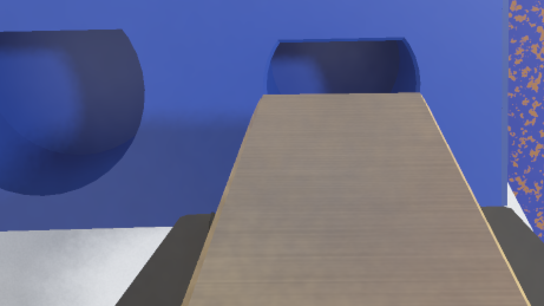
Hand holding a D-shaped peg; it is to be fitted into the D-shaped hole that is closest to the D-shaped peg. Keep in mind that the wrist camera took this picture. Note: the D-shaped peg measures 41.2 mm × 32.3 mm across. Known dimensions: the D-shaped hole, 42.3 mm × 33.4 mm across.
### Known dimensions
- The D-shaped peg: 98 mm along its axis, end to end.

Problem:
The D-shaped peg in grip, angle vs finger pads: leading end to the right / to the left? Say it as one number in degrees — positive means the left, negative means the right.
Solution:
-2

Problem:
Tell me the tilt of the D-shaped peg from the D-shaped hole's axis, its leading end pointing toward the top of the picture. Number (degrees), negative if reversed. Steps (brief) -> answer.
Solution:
Leading end at [342, 145]
50 mm back along its center line: [348, 255]
If it were straight, that would be at [362, 252]
The difference has a component of 3.9 px toward the bottom of the picture
At about 6.52 px/mm, that's 3.9 / 6.52 = 0.6 mm
Its back end leans asin(0.6 / 50) = 1° that way, so its leading end points toward the top of the picture
Final answer: 1

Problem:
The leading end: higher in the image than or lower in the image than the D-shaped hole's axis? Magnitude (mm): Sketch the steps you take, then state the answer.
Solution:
Leading end at [342, 145], D-shaped hole at [341, 85]
Gap along the axis ≈ 44.1 mm
Pushed straight in, it lands at [332, 95]
Its miss has a component of 9.9 px toward the bottom of the picture
Scale that way ≈ 3.51 px/mm
Offset = 9.9 / 3.51 = 2.8 mm
Final answer: Lower, 2.8 mm

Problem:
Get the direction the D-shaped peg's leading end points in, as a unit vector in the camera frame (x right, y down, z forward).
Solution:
[0.01, -0.10, 0.99]
